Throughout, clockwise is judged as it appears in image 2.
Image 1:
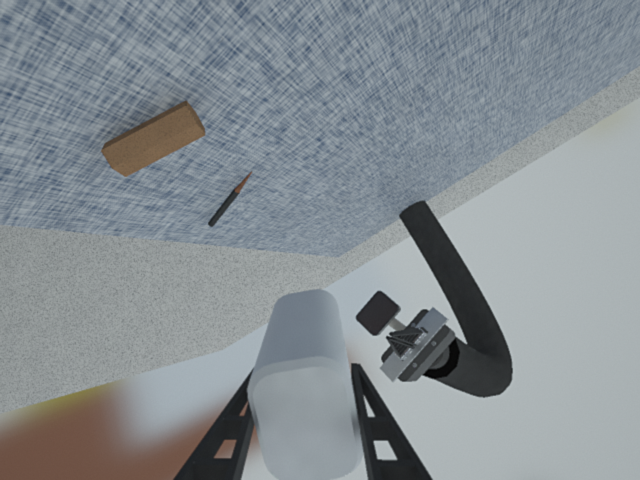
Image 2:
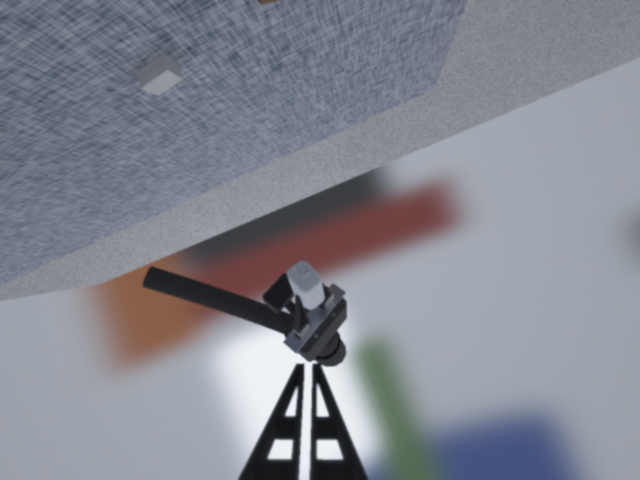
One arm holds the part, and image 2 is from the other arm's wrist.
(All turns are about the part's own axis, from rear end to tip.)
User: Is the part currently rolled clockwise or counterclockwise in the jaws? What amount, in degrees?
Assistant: 11° clockwise

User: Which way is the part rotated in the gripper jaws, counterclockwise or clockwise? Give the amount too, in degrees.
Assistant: 11° clockwise
